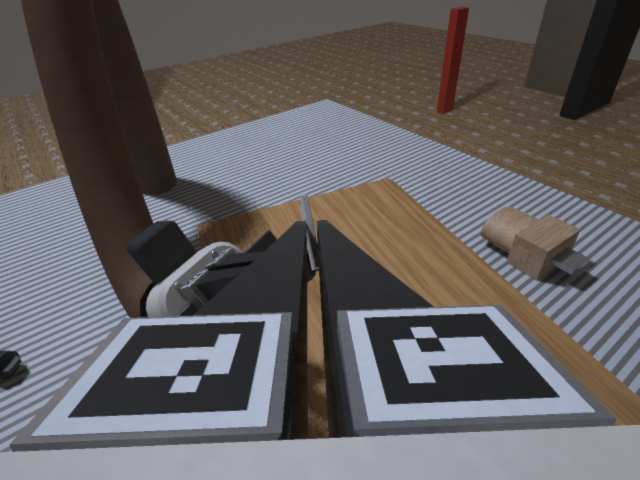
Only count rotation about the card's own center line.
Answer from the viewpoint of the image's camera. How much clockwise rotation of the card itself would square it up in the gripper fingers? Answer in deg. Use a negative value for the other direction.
+9

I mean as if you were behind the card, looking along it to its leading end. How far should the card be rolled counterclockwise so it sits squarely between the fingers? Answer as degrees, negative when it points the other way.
-9

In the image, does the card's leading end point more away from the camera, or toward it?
Away

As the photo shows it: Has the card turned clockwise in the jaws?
No
